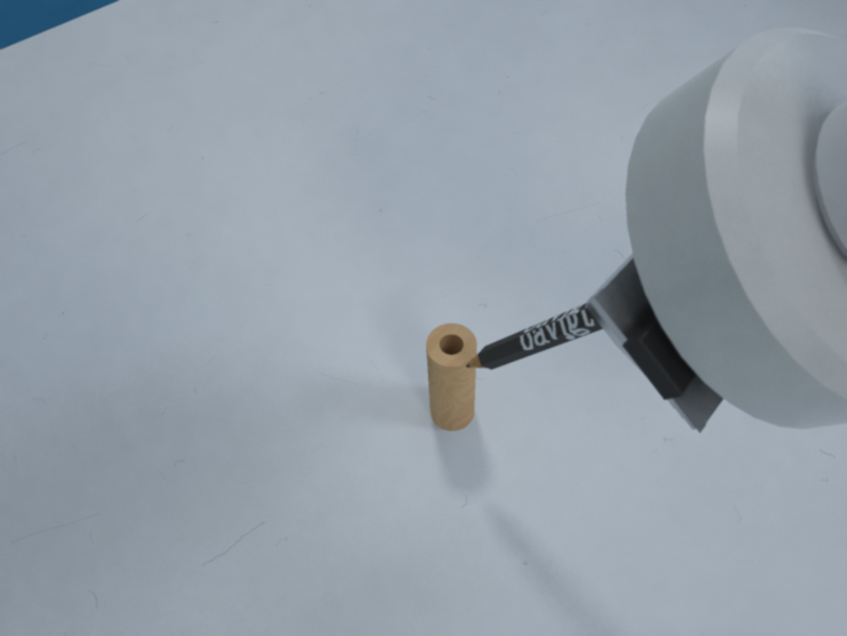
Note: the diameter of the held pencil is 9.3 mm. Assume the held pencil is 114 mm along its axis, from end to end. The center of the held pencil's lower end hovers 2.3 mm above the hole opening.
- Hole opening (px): x=451, y=344
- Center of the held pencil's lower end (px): x=466, y=366
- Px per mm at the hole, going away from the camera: 2.1
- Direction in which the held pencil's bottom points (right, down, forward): [-0.44, 0.25, 0.86]
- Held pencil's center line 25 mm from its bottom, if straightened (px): x=467, y=331
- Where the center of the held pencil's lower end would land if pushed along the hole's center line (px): x=466, y=369

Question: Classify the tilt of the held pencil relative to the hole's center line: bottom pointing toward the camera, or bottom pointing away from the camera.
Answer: Away

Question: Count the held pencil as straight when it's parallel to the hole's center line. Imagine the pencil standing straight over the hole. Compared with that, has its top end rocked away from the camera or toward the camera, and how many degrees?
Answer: Toward the camera, 17 degrees.

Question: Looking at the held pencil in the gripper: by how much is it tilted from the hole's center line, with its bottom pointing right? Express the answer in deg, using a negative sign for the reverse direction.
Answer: -29

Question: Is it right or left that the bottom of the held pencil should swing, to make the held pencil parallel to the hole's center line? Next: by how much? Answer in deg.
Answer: 29° right

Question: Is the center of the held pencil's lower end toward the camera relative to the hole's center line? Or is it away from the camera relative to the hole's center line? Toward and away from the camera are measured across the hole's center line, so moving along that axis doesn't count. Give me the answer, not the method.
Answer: Toward
